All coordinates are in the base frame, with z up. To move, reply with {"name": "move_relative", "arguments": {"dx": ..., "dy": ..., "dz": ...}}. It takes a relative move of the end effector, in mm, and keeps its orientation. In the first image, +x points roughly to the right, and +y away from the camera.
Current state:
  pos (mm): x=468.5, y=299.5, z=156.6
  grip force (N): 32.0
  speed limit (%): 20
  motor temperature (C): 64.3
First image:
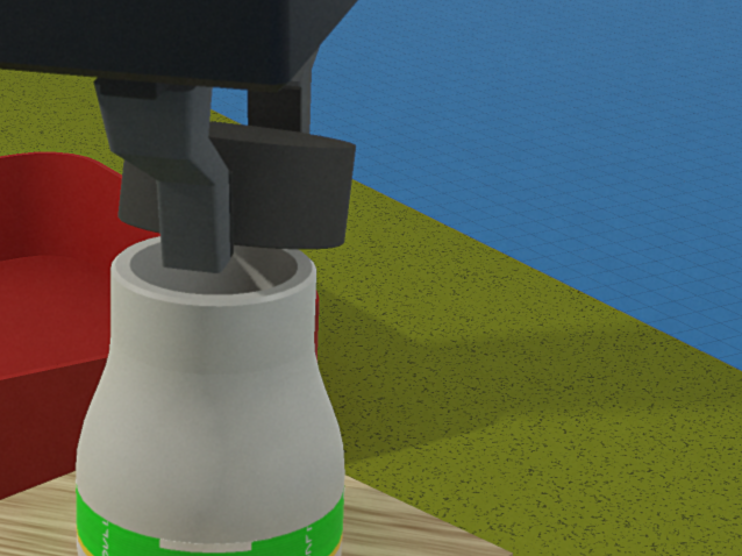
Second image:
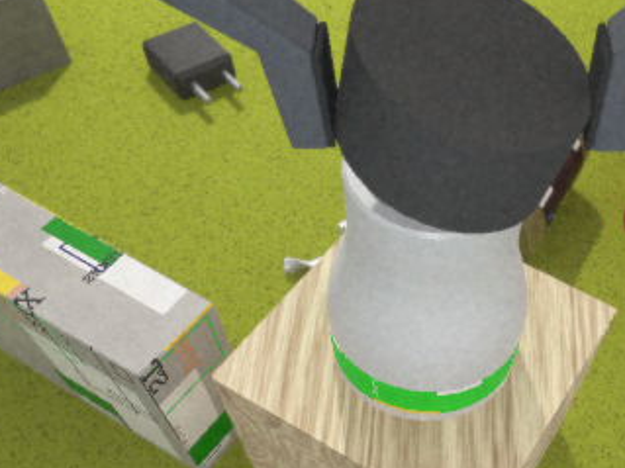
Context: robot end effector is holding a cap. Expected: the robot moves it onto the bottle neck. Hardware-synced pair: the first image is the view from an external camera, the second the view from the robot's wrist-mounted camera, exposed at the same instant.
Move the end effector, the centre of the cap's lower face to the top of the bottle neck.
{"name": "move_relative", "arguments": {"dx": -3.4, "dy": 0.1, "dz": -7.4}}
